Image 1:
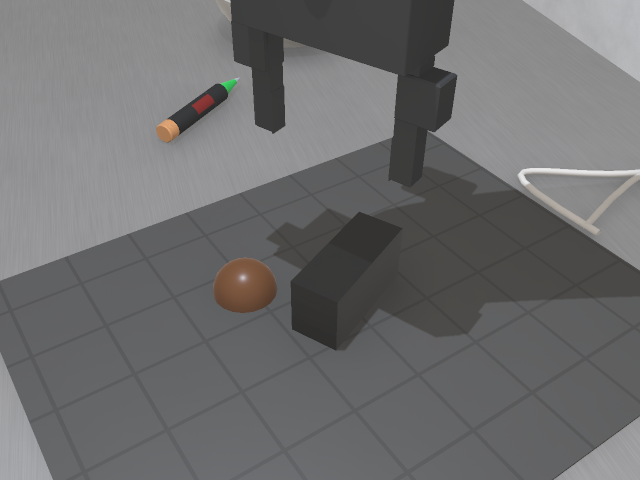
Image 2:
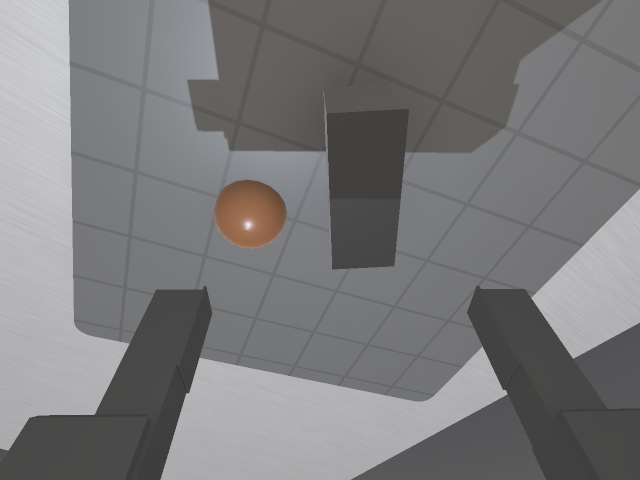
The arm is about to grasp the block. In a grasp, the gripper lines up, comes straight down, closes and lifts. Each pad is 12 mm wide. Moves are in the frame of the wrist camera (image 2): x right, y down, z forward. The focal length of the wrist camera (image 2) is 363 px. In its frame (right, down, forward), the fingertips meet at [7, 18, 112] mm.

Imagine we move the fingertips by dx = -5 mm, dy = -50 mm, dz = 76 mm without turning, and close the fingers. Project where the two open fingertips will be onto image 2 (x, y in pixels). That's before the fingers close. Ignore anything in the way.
[245, 179] and [401, 180]

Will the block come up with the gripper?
Yes.

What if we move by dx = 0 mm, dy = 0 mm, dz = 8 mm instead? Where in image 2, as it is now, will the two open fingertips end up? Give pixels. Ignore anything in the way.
[216, 296] and [461, 295]

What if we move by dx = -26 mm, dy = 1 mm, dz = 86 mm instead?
[209, 276] and [357, 275]

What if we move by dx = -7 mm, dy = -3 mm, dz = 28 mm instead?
[212, 279] and [422, 279]

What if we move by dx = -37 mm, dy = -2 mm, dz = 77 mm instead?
[182, 270] and [338, 270]

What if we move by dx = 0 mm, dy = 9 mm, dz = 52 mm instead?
[244, 299] and [423, 299]

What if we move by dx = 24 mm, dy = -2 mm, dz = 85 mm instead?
[302, 270] and [450, 270]
